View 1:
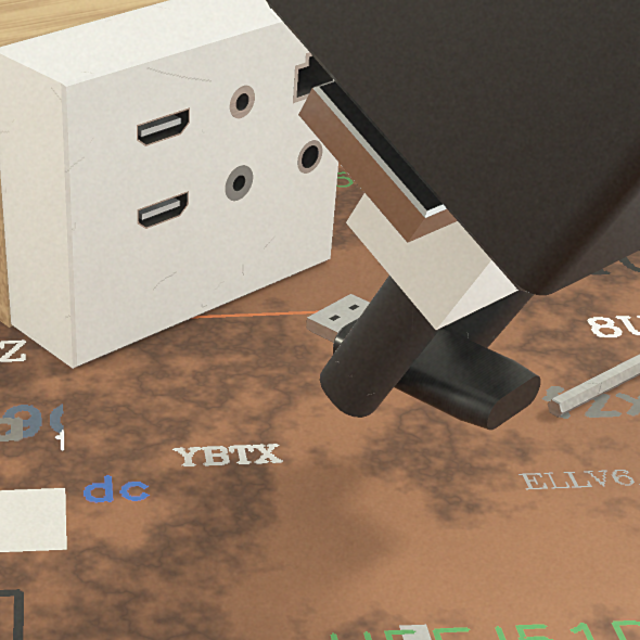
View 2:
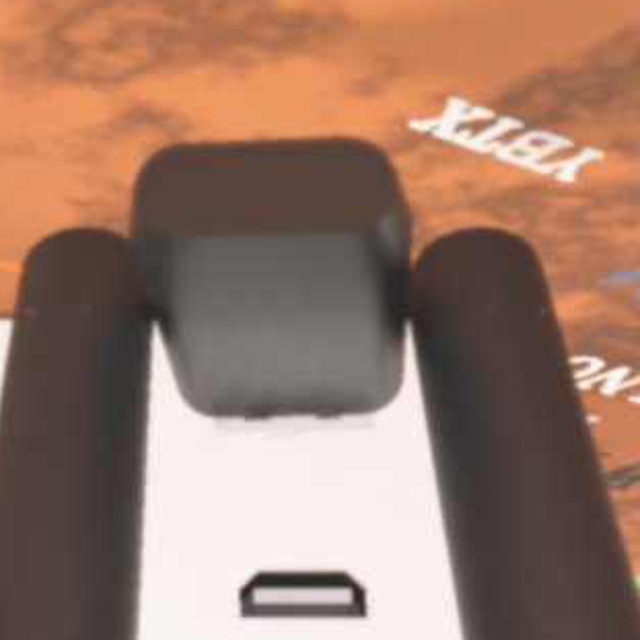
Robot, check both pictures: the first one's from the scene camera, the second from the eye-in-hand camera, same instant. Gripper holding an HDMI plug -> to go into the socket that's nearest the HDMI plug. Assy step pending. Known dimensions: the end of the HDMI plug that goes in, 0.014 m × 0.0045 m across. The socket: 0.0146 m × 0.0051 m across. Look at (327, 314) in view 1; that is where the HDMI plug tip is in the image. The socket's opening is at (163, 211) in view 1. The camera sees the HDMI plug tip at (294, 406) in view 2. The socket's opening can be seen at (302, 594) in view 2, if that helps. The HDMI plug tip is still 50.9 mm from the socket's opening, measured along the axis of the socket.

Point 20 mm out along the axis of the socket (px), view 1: (220, 242)
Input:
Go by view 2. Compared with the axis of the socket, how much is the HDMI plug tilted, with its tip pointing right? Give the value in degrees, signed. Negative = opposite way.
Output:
+5
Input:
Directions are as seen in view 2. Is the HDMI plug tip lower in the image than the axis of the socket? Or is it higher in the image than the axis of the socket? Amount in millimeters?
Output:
5.5 mm higher
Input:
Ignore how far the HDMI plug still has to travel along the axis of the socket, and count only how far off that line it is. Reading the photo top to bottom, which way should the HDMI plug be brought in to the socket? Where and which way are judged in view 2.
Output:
Toward the bottom
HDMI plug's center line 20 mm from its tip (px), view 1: (404, 350)
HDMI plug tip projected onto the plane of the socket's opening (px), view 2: (274, 543)
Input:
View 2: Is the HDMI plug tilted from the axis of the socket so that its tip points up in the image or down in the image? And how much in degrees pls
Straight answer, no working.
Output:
0°
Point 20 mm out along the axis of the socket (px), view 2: (312, 553)
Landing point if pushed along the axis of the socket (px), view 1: (173, 228)
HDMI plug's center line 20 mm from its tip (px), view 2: (283, 327)
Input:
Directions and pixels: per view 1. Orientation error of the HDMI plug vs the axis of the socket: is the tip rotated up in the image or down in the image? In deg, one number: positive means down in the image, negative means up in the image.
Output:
+3
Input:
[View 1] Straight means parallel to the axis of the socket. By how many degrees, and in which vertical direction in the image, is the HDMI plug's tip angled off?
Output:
3° down
